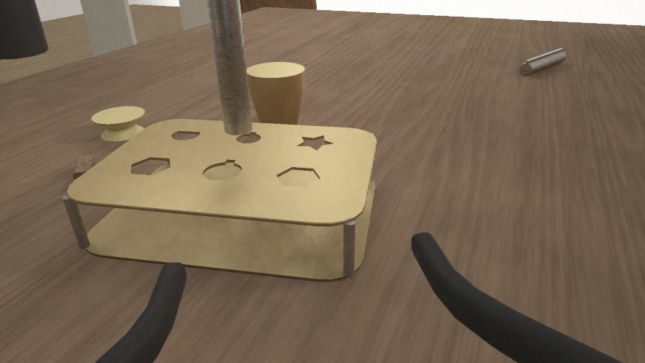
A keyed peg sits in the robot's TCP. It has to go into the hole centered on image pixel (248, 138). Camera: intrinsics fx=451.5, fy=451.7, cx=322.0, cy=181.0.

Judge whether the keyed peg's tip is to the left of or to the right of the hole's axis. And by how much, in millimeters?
Left, 5.0 mm
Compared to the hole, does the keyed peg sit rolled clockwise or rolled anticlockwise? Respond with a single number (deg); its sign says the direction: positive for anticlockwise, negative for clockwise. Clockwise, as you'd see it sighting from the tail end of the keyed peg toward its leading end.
-7
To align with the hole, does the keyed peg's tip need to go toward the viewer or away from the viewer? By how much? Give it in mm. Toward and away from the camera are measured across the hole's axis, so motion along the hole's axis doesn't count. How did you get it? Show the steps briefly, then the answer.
Leading end at (238, 130), hole at (248, 138)
Gap along the axis ≈ 17.4 mm
Pushed straight in, it lands at (241, 161)
Its miss has a component of 22.2 px toward the viewer
Scale that way ≈ 0.75 px/mm
Offset = 22.2 / 0.75 = 29.6 mm
Answer: Away, 29.6 mm
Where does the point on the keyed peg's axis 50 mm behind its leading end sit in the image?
(226, 27)
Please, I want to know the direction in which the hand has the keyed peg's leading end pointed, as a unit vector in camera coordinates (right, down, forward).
[0.02, 0.87, 0.49]
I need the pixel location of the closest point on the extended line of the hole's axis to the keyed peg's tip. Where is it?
(245, 109)
